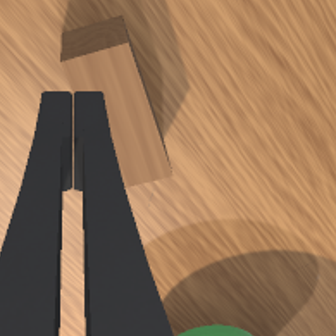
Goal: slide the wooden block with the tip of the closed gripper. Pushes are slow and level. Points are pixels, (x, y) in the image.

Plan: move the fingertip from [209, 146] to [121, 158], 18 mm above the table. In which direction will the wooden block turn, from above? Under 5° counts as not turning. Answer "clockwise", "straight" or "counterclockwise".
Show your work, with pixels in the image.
In the image, it goes mostly left.
The center of mass is at [118, 105]. Projected to the push's height, it's at [119, 114].
The push's line passes below the center of mass.
Pushing left, below the center of mass, turns it clockwise.
Answer: clockwise
